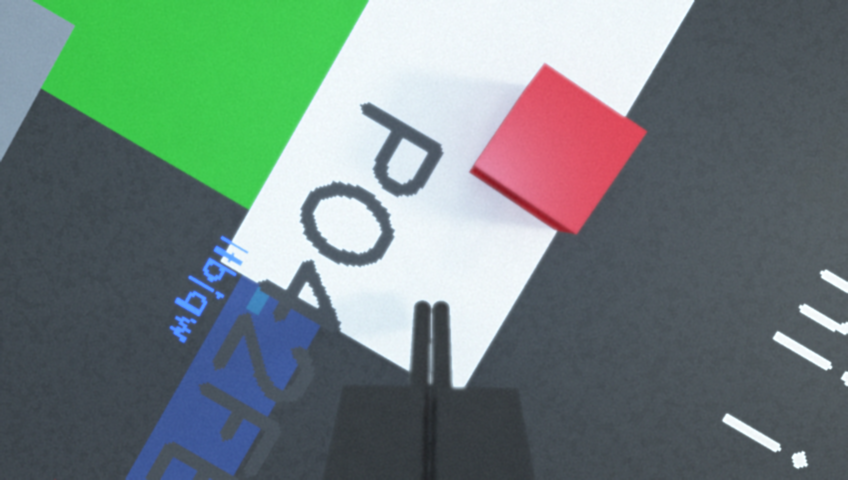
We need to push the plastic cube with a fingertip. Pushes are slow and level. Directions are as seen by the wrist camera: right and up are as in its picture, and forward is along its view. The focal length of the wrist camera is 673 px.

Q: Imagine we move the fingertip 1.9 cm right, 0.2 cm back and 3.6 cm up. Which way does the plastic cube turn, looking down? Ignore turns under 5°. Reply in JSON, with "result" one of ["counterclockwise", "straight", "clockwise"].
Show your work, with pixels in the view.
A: The push goes from (431, 316) to (515, 159).
In the view, it goes mostly up.
The center of mass is at (549, 153).
The push's line passes left of the center of mass.
Pushing up, left of the center of mass, turns it clockwise.
Answer: {"result": "clockwise"}

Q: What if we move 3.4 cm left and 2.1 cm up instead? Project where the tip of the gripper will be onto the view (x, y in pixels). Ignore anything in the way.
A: (285, 222)

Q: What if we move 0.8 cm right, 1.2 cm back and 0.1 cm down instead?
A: (469, 329)

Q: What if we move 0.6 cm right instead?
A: (458, 316)
